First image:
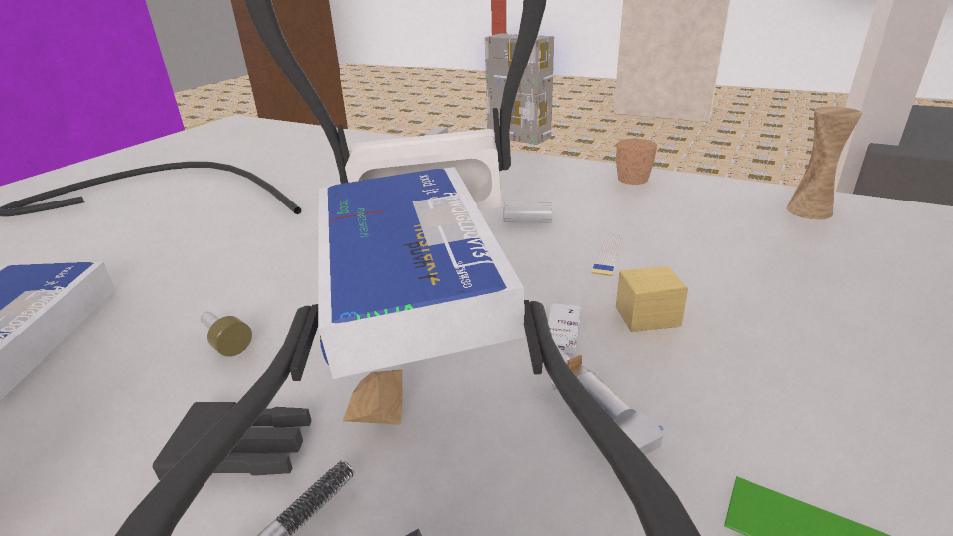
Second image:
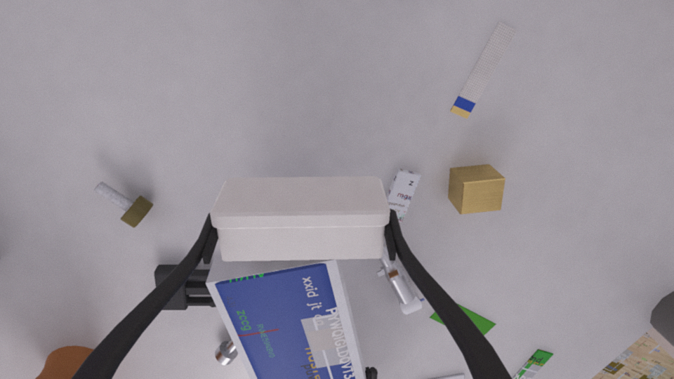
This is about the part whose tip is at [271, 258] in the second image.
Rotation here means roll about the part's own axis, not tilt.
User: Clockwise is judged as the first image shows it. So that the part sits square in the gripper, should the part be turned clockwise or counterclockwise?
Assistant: clockwise
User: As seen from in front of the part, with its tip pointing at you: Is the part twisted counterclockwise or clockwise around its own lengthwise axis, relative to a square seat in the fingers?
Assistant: clockwise
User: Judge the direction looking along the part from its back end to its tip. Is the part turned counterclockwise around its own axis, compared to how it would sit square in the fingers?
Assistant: yes
